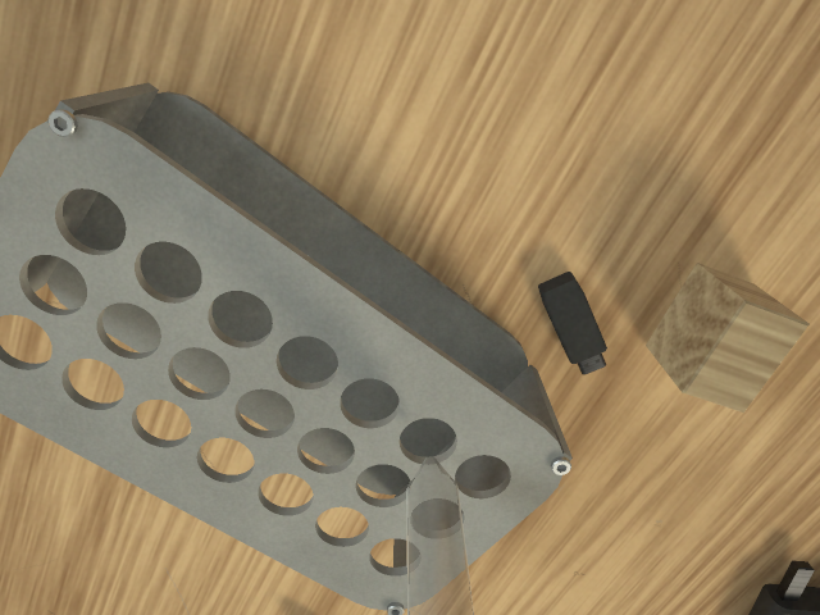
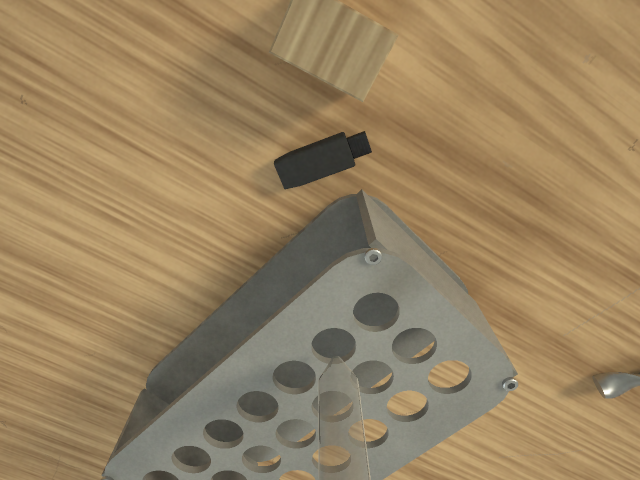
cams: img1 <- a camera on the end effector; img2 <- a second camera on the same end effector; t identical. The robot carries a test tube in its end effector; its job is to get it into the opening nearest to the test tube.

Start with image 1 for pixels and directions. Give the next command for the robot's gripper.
It's lined up and straight, so push it straight in.
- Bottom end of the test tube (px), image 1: (430, 461)
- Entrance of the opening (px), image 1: (428, 441)
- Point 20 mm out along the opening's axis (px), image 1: (432, 501)
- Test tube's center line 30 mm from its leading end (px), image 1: (437, 566)
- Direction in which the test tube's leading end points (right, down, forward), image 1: [0.00, -0.42, 0.91]
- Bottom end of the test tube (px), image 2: (336, 359)
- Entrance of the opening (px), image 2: (333, 346)
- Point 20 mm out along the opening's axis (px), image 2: (336, 392)
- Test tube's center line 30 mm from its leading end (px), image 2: (342, 441)
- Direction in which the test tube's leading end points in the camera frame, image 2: [0.00, -0.42, 0.91]
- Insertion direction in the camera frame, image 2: [0.00, -0.42, 0.91]
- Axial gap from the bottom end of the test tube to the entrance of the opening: 6 mm
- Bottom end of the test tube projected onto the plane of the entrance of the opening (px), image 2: (335, 345)
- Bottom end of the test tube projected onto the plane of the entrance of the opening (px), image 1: (429, 443)
